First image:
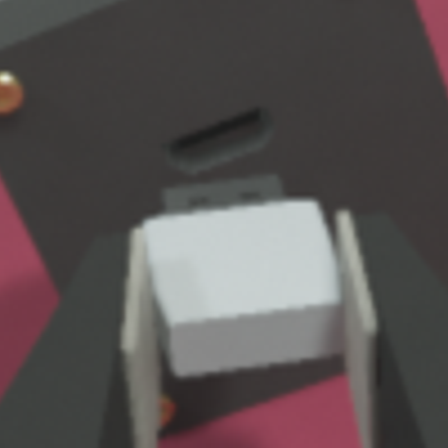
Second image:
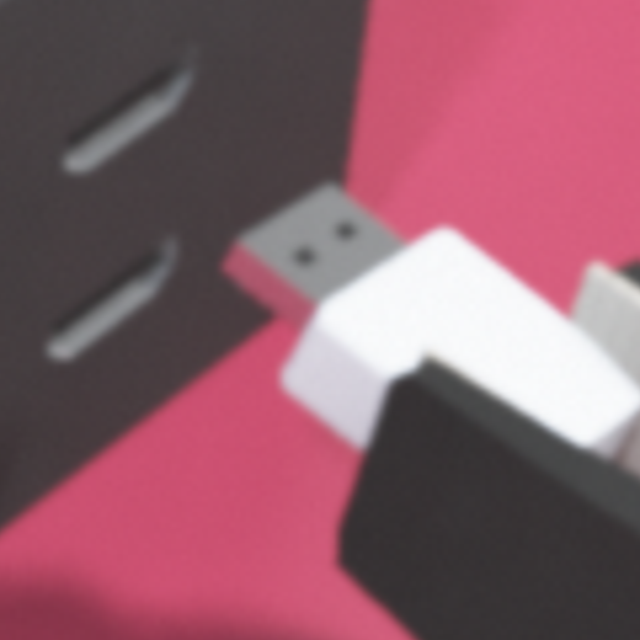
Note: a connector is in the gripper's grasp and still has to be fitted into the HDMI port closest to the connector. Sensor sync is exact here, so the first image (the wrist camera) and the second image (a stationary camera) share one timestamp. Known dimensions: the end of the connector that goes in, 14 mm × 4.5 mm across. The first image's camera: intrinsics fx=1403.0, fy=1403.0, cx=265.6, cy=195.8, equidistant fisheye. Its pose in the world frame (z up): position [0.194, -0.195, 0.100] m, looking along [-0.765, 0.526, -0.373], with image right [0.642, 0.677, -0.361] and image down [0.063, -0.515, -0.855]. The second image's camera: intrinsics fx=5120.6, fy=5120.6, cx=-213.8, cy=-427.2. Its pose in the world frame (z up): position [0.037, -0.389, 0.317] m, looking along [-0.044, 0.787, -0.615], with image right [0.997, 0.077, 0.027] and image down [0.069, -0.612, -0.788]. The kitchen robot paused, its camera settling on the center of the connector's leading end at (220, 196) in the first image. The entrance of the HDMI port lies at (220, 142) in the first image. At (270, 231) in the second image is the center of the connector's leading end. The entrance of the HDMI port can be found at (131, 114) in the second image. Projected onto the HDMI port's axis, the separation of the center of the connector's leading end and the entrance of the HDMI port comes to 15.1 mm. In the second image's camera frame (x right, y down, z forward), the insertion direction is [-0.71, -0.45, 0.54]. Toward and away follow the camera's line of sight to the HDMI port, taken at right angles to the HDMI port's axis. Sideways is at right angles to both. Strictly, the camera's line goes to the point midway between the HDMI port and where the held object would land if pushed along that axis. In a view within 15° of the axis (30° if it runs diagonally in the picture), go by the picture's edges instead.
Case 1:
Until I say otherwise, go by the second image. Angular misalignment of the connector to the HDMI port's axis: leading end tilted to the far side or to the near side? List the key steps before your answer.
If it were straight, the connector would be seen about 66° from end-on
It's seen about 75° from end-on
Its back end leans 75 - 66 = 9° to the far side, so its leading end points to the near side
Answer: Near side
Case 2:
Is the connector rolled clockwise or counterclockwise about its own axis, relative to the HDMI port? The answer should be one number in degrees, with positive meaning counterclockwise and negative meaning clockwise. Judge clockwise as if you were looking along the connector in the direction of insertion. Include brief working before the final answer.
Across its leading end, its midline runs from (258, 252) to (282, 209)
Matched to the HDMI port, that would run from (263, 249) to (277, 213)
So it's rolled about 18° clockwise
Answer: -18
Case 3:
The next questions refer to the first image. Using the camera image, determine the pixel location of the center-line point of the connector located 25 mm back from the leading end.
(252, 315)
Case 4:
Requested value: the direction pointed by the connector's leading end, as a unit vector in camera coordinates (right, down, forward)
[-0.16, -0.51, 0.85]
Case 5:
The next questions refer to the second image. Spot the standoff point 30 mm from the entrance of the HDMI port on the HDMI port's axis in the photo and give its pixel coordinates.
(430, 318)
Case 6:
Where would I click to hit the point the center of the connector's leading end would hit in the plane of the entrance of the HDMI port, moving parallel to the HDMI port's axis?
(123, 130)
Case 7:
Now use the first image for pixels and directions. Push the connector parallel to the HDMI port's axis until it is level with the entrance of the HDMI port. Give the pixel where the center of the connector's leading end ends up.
(218, 152)
